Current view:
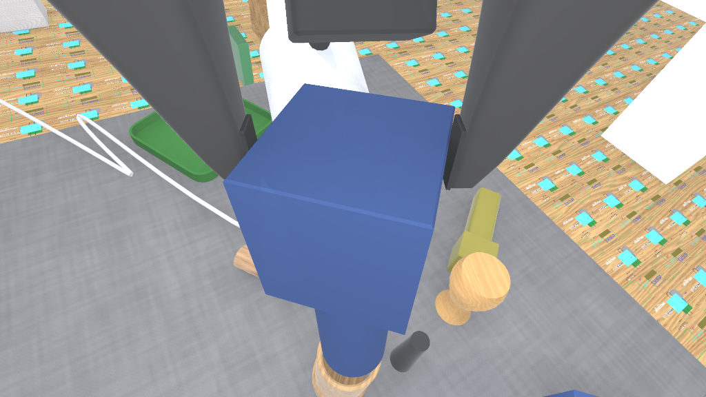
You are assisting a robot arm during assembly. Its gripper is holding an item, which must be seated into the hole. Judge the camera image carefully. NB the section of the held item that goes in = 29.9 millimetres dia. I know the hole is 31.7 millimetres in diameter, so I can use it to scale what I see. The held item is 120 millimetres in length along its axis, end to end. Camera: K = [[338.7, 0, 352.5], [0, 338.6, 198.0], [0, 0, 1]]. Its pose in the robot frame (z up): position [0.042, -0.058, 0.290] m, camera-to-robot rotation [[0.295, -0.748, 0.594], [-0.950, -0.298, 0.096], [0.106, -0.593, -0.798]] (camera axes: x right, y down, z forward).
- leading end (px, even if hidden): (353, 344)
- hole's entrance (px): (349, 354)
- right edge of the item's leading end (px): (380, 344)
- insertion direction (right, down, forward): [-0.11, 0.59, 0.80]
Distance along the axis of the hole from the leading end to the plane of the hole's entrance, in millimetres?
Unclear from nearly end-on: about 22 to 45 mm. A side view would help.
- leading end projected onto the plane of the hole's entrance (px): (345, 362)
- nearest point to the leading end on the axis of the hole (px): (357, 334)
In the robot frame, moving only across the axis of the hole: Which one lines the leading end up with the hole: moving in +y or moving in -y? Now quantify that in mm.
-y, 0.8 mm
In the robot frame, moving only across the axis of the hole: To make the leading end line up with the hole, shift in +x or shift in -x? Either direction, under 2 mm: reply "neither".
+x
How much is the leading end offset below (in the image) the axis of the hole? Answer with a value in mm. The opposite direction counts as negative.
+4.6
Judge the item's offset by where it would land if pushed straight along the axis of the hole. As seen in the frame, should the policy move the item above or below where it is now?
Above
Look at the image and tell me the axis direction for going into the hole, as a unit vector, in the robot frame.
[0.00, 0.00, -1.00]
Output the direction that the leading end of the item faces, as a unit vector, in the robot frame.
[-0.09, -0.14, -0.99]
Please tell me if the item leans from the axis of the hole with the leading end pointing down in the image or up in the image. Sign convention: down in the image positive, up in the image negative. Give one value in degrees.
+7
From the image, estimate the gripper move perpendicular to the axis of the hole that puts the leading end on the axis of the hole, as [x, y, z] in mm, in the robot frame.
[5.1, -0.8, 0.0]
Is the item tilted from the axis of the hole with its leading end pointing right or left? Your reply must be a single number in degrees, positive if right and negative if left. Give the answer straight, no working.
+6
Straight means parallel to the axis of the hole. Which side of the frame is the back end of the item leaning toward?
Left
